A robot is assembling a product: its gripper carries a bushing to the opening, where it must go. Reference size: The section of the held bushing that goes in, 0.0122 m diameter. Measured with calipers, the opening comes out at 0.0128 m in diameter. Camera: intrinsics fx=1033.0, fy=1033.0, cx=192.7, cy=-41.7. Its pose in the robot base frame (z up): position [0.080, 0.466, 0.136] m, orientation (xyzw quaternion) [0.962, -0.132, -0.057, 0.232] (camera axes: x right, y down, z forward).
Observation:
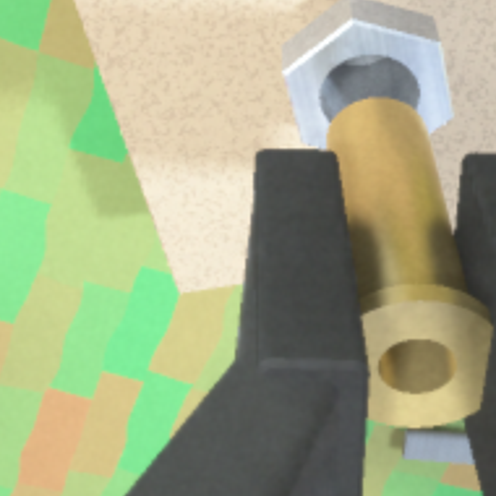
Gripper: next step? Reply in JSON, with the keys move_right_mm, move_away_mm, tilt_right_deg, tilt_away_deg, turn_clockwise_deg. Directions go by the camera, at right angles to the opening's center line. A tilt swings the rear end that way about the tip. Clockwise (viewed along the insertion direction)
{"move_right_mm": 0.0, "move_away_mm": 0.0, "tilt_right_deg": 0, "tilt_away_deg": 0, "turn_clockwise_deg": 0}
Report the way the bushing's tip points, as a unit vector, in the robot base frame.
[0.00, 0.00, -1.00]
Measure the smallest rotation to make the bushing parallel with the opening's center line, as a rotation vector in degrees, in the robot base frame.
[0, 0, 0]
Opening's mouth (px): (369, 96)
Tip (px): (376, 139)
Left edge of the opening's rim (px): (319, 104)
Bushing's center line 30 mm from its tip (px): (411, 334)
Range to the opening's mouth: 13.5 cm
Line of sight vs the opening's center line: 35.6°
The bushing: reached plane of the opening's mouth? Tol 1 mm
No
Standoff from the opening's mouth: 9 mm
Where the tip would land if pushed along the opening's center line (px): (369, 96)
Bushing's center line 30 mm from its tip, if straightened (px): (411, 334)
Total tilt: 0.0°
